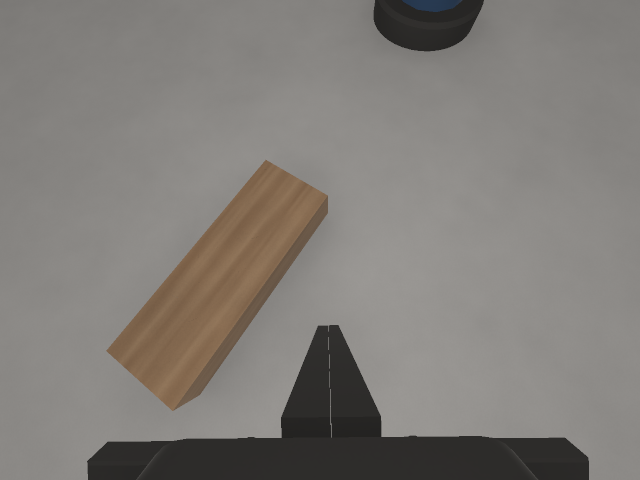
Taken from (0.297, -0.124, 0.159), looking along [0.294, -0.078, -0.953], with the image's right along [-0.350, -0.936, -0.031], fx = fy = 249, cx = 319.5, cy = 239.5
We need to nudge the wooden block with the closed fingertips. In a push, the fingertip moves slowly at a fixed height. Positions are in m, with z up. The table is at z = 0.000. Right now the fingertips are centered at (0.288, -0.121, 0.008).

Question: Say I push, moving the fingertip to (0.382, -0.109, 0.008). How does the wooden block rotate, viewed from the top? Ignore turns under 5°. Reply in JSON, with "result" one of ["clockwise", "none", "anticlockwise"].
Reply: {"result": "anticlockwise"}

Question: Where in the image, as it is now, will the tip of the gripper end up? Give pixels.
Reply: (262, 202)

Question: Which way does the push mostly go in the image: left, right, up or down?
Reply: up

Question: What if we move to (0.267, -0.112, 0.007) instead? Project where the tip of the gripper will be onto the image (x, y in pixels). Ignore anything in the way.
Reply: (325, 380)

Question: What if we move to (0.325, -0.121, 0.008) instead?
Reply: (306, 275)
